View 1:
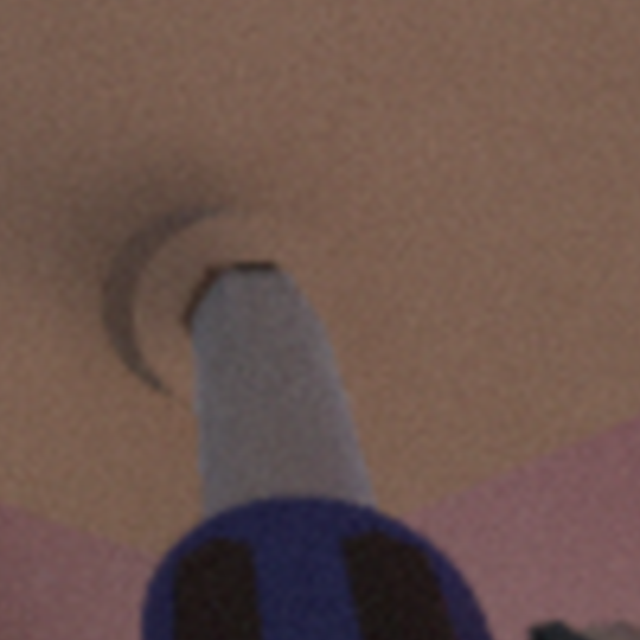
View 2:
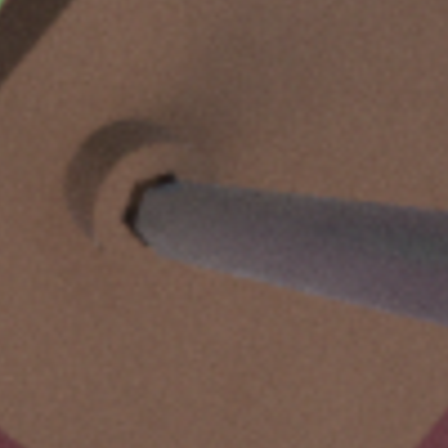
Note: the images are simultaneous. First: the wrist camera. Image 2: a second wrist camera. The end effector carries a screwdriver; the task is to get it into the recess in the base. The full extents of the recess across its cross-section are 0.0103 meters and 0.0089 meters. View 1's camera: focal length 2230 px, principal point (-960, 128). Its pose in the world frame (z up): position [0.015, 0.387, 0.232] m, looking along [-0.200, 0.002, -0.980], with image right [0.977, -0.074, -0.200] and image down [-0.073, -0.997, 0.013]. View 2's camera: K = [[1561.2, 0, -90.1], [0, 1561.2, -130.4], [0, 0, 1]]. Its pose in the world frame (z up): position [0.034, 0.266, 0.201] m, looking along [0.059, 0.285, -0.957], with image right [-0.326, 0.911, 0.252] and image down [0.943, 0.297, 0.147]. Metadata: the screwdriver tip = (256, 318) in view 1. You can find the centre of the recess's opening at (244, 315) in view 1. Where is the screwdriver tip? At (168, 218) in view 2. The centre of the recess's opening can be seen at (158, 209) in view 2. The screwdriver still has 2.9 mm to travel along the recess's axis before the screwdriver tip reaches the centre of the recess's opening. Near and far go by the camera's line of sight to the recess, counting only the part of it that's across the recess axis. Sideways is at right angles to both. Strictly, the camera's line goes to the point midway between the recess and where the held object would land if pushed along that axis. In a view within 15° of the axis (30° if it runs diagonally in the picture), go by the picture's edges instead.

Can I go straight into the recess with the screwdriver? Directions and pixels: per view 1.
No. Tilt the screwdriver's back end 12 degrees up in the image and 12 degrees away from the camera, pivoting on its tip. Turn it 3 degrees counterclockwise, as seen from its back end. Then guide it straight in.
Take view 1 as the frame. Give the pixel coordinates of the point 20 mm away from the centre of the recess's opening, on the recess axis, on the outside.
(331, 341)
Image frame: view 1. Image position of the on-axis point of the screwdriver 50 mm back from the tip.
(285, 495)
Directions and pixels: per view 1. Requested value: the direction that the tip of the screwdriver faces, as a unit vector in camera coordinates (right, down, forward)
[0.44, -0.15, 0.88]
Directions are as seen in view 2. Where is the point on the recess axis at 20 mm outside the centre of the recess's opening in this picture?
(229, 272)
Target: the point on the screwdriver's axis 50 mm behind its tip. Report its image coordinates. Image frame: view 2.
(372, 254)
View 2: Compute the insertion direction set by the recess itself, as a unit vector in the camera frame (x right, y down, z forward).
[-0.25, -0.15, 0.96]
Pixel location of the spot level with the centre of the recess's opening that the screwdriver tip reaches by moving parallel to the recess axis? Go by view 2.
(159, 210)
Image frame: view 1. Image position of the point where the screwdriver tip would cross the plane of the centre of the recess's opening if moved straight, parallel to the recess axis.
(244, 315)
